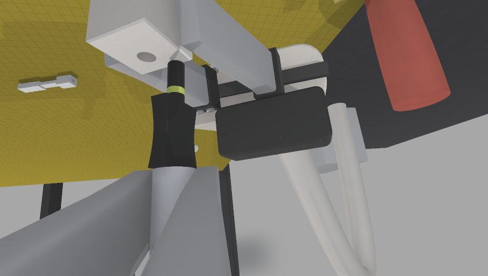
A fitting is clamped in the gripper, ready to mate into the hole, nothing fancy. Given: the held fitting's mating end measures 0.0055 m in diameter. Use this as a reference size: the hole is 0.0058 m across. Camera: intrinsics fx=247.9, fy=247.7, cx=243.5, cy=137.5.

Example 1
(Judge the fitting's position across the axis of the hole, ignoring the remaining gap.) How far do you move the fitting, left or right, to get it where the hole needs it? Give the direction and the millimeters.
9.1 mm left
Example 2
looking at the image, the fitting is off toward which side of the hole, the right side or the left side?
the right side
